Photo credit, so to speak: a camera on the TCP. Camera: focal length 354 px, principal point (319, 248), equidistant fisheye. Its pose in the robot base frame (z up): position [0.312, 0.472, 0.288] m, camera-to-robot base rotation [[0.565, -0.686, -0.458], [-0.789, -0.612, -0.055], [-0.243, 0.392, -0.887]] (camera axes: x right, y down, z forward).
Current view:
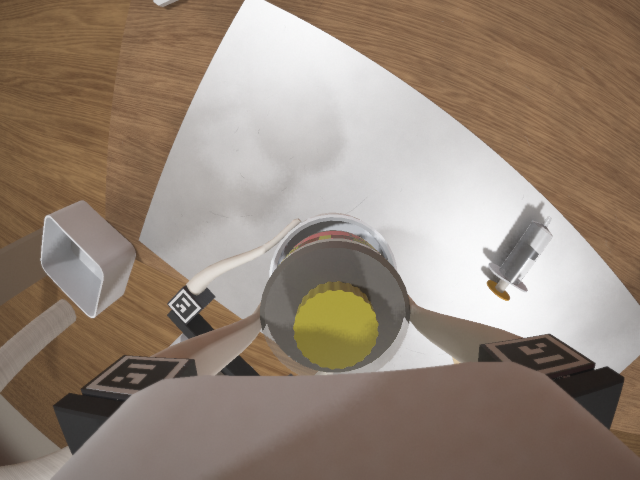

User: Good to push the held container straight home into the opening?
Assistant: Yes. It's lined up and straight, so slide it straight in.
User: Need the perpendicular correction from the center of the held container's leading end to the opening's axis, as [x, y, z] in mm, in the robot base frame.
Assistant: [0.2, 0.0, -0.1]
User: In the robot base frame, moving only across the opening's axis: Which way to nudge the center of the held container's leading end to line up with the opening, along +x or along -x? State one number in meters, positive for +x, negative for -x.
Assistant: 0.0002
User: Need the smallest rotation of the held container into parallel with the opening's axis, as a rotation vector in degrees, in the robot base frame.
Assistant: [0, 0, 0]
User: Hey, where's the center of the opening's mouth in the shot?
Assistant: (333, 279)
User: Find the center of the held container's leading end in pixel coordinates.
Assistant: (333, 282)
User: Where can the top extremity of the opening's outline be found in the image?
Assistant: (333, 220)
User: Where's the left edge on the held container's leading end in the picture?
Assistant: (284, 282)
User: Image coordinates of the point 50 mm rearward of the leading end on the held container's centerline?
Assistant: (335, 314)
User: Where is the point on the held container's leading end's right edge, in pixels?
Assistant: (382, 282)
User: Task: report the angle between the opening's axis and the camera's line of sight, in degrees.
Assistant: 12°
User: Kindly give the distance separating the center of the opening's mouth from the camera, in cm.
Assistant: 17.8 cm
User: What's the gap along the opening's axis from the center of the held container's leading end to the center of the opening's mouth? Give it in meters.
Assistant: Can't tell exactly when looking along the axis: probably 0.0030 to 0.0220 m. A look from the side would settle it.
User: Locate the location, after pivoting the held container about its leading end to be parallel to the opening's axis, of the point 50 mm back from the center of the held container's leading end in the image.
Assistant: (335, 315)
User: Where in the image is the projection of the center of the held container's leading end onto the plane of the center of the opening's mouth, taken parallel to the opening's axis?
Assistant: (333, 279)
